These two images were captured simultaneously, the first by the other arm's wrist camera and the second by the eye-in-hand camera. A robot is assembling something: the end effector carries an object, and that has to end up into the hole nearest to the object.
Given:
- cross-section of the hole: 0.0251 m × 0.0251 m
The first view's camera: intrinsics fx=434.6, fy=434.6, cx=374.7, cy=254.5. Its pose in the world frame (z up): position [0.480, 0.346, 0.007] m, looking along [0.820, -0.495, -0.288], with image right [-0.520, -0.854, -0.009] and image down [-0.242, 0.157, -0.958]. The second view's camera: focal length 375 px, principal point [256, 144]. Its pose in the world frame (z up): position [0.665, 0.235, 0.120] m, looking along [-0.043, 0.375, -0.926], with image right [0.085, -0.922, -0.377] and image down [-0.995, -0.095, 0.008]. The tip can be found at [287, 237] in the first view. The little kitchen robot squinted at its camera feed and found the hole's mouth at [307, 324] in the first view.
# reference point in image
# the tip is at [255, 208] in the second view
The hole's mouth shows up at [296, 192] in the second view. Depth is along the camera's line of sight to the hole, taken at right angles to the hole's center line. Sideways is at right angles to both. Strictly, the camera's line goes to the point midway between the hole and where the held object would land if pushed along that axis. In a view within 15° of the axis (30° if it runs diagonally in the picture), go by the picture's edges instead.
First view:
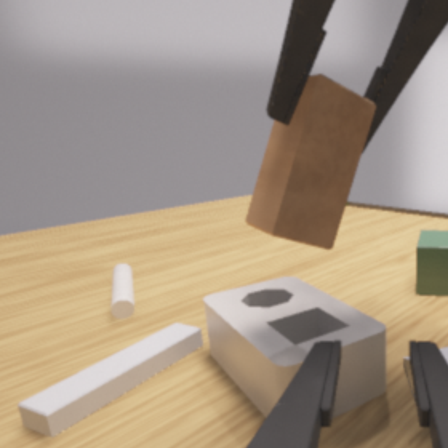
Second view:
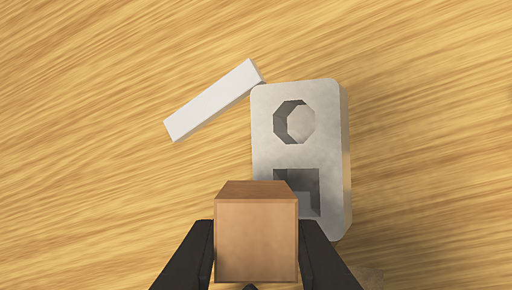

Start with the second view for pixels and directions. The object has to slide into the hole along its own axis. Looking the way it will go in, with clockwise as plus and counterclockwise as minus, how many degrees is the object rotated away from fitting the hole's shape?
+2°
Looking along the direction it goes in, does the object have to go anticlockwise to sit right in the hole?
Yes
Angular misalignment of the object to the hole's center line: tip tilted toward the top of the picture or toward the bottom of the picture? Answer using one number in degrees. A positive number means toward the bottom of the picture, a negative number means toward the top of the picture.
-9
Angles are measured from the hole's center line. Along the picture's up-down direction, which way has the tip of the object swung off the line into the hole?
Upward
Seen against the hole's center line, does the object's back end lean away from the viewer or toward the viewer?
toward
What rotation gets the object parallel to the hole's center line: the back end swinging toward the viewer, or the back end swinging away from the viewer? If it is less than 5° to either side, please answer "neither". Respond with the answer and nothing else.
away
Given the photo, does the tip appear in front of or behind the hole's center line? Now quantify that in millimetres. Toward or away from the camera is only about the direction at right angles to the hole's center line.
behind, 7.6 mm
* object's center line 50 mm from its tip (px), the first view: [326, 105]
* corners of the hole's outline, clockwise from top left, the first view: [265, 322], [317, 306], [350, 325], [295, 345]
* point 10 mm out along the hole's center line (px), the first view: [306, 301]
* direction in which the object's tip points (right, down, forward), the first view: [-0.29, 0.95, 0.05]
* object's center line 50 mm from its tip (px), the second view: [255, 237]
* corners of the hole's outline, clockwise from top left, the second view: [272, 168], [318, 168], [320, 217], [274, 215]
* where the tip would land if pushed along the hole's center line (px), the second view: [283, 196]
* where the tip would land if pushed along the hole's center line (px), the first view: [294, 331]
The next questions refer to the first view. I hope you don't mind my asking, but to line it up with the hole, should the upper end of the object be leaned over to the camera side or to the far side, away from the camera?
Camera side
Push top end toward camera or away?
toward
